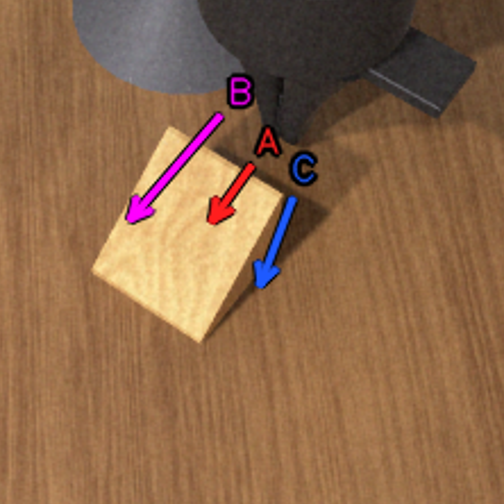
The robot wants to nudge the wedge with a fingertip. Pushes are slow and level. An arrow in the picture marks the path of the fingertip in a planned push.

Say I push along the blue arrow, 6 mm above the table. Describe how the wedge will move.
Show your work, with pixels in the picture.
The push goes from (292, 199) to (260, 283).
In the picture, it goes mostly down.
The center of mass is at (195, 229). Projected to the push's height, it's at (195, 240).
The push's line passes right of the center of mass.
Pushing down, right of the center of mass, turns it clockwise.
Answer: It slides, and turns clockwise by about 45° (seen from above).
